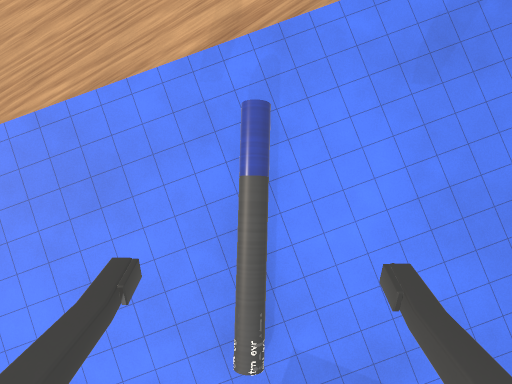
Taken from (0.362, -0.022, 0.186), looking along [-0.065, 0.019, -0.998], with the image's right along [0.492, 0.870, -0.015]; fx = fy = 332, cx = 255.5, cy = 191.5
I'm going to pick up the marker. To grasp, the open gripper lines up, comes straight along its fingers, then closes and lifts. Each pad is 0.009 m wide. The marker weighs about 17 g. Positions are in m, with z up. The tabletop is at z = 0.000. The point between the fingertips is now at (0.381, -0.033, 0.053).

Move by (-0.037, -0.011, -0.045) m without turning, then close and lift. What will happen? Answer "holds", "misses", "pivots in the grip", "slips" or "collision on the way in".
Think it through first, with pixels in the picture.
Open fingertips: (121, 203) and (297, 207)
Their height above the table: 0.008 m
Way in: clear.
The fingers overlap it by 0.011 m from their tips.
Width at the pads: 0.016 m
Once gripped, the pads press on it about 15° from head-on.
Weight: about 17 g
Center of mass: (252, 232)
The pads can hold that.
Answer: holds
